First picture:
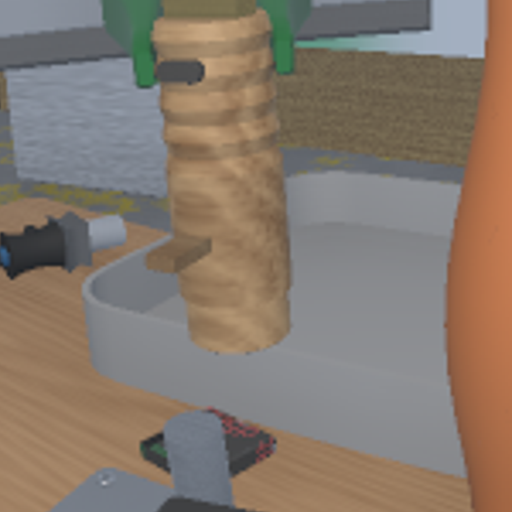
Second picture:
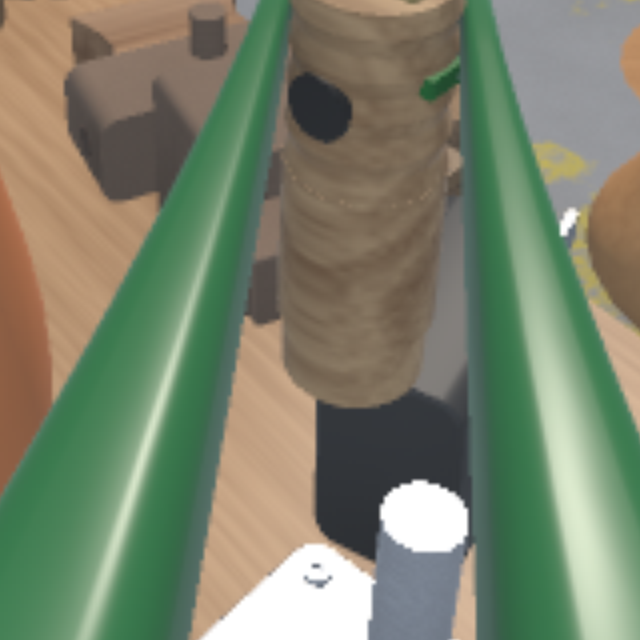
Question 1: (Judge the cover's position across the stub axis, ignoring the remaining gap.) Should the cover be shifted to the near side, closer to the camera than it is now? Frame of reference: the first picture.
No
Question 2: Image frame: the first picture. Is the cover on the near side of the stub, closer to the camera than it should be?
Yes
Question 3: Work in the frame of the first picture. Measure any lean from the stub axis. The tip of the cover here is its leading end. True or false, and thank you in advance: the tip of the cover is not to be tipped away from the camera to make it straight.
False
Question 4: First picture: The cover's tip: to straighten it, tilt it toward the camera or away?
Away, by 4°.
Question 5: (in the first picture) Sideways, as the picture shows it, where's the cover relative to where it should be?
Too far right
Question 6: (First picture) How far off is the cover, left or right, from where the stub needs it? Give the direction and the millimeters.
10.7 mm right
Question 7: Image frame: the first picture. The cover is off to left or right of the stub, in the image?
Right
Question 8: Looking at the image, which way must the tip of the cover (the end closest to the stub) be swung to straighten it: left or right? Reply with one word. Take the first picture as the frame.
right
